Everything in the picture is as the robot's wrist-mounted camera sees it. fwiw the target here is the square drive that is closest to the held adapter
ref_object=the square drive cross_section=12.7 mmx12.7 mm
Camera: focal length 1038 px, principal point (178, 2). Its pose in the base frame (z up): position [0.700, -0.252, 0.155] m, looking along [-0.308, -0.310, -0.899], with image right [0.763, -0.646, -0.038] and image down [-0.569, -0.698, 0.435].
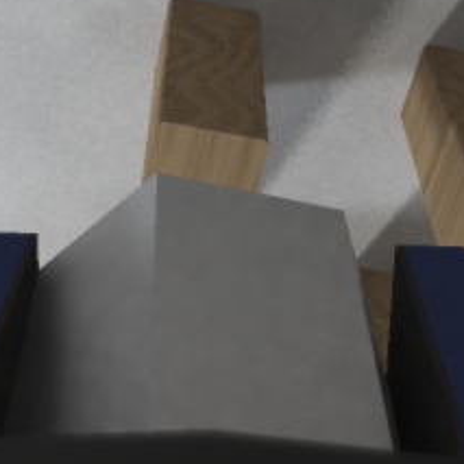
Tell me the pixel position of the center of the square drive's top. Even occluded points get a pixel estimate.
(202, 177)
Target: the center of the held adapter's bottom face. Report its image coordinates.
(207, 308)
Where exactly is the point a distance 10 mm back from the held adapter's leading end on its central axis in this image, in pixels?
(210, 402)
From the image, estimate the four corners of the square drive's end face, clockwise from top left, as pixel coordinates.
(157, 120), (270, 141), (245, 231), (137, 212)
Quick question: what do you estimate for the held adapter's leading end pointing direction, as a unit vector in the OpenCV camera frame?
[0.00, -0.48, 0.88]
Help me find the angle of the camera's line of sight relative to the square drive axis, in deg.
35°
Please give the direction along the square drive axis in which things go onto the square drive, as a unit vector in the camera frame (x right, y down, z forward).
[0.04, -0.44, 0.90]
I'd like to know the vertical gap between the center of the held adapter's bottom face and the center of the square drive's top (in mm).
27 mm
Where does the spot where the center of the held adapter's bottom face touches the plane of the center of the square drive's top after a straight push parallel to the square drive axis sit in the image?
(210, 138)
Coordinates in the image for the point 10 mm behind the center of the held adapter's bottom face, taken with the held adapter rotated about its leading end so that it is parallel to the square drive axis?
(205, 398)
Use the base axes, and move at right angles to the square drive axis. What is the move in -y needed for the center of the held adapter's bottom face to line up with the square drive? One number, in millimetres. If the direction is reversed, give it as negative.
3
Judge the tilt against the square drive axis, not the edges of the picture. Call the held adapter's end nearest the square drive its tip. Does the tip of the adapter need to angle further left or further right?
Further right
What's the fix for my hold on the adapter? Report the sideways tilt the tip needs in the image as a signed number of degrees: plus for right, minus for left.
2°
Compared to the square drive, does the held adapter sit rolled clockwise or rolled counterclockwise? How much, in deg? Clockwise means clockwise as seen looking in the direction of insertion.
Counterclockwise, 27°
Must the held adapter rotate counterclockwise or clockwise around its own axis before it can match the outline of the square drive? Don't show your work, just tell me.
Clockwise
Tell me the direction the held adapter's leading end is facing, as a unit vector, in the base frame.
[0.00, 0.06, -1.00]
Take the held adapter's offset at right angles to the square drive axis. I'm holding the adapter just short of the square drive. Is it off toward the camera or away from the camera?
It's off toward the camera.
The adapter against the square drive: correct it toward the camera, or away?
away
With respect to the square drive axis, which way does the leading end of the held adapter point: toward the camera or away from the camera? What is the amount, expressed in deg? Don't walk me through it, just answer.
Toward, 3°
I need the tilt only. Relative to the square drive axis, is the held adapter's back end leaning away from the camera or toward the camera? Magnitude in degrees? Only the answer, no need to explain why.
Away, 3°
